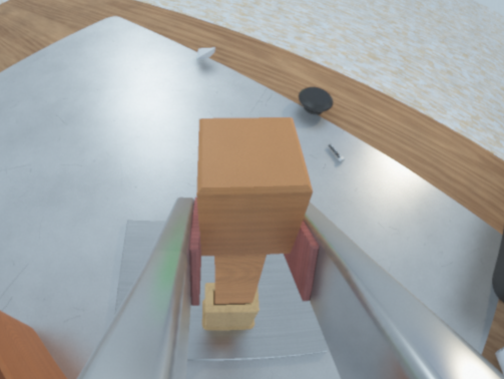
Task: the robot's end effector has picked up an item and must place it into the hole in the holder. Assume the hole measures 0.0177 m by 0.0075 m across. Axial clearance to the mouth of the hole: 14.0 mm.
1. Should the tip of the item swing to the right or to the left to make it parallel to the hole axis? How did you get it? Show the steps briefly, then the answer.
Tip at [233, 296]
50 mm back along its center line: [240, 243]
If it were straight, that would be at [243, 251]
The difference has a component of 4.7 px to the left
At about 3.2 px/mm, that's 4.7 / 3.2 = 1.5 mm
Its back end leans asin(1.5 / 50) = 2° that way, so its tip points to the right
So: left
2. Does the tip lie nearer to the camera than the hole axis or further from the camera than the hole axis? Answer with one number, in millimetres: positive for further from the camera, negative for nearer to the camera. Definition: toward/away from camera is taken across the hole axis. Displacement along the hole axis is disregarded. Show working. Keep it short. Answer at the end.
Tip at [233, 296], hole at [231, 297]
Gap along the axis ≈ 14.0 mm
Pushed straight in, it lands at [231, 304]
Its miss has a component of 7.2 px nearer to the camera
Scale that way ≈ 1.93 px/mm
Offset = 7.2 / 1.93 = 3.7 mm
So: -3.7
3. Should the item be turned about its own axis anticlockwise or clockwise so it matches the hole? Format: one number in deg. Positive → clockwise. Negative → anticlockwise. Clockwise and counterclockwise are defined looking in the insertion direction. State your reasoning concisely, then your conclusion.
Across its tip, its midline runs from [215, 297] to [252, 296]
Matched to the hole, that would run from [215, 297] to [252, 296]
So it's rolled about 0°
So: 0
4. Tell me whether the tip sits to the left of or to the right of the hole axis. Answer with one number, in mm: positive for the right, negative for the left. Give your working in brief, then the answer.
Tip at [233, 296], hole at [231, 297]
Gap along the axis ≈ 14.0 mm
Pushed straight in, it lands at [231, 304]
Its miss has a component of 1.7 px to the right
Scale that way ≈ 2.07 px/mm
Offset = 1.7 / 2.07 = 0.8 mm
So: +0.8
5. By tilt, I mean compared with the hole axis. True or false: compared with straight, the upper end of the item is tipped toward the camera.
False
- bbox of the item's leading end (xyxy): [215, 289, 252, 303]
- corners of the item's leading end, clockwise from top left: [215, 290], [251, 289], [252, 302], [215, 303]
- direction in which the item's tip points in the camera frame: [0.02, 0.72, 0.70]
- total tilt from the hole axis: 3°
